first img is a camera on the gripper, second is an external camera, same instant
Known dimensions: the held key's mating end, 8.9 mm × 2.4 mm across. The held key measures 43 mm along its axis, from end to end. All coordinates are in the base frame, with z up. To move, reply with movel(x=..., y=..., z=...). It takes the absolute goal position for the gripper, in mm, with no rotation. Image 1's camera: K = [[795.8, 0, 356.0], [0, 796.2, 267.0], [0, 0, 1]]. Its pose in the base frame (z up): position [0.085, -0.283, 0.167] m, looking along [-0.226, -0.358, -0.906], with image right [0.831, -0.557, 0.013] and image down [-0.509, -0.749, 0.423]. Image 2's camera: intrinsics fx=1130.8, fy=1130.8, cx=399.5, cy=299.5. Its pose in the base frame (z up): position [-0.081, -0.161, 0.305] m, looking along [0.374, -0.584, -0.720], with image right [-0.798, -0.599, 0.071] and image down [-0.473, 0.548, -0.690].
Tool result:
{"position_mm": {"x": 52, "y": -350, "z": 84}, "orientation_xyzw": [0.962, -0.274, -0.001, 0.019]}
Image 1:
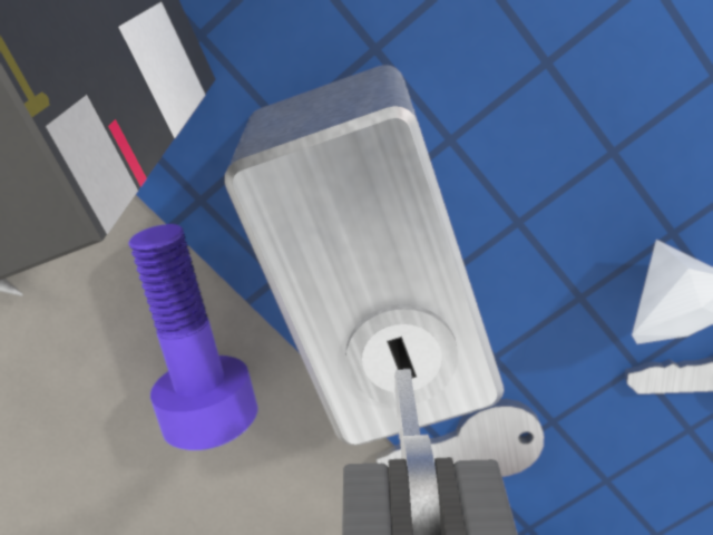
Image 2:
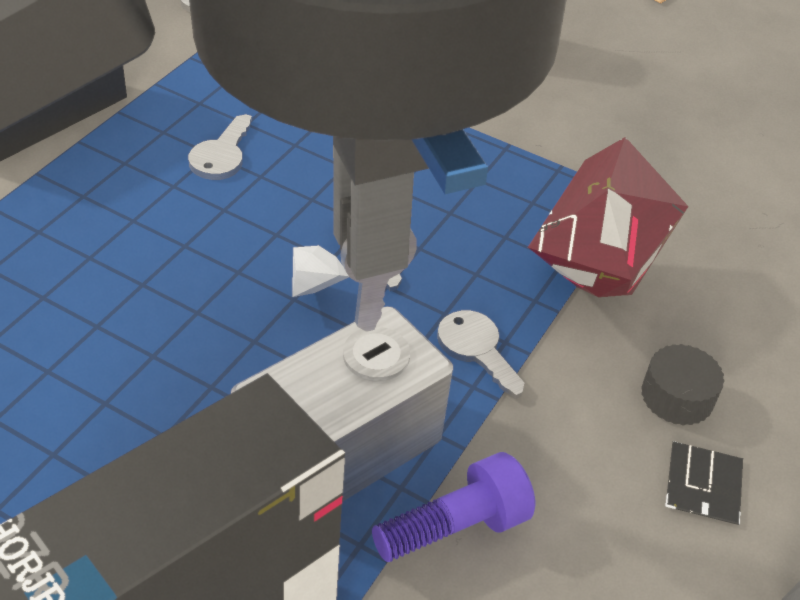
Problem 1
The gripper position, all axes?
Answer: {"x": 52, "y": -350, "z": 84}

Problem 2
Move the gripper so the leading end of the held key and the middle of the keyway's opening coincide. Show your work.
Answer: Now at {"x": 52, "y": -350, "z": 84}
Move by {"x": -1, "y": -3, "z": -13}
x: 52 - 1 = 51
y: -350 - 3 = -353
z: 84 - 13 = 71
Answer: movel(x=51, y=-353, z=71)

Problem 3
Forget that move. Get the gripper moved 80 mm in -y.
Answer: movel(x=52, y=-430, z=84)
